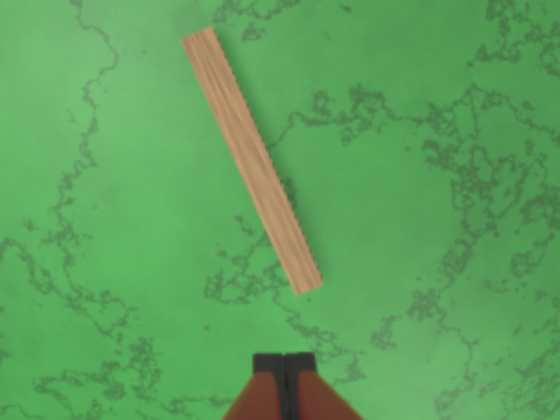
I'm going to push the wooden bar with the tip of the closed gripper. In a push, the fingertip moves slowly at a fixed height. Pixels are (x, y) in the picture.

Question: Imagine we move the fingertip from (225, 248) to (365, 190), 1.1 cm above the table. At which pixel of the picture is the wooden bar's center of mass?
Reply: (256, 166)

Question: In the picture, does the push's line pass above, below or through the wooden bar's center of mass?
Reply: Below it

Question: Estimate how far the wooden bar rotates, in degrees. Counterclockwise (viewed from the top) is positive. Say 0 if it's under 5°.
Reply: 42
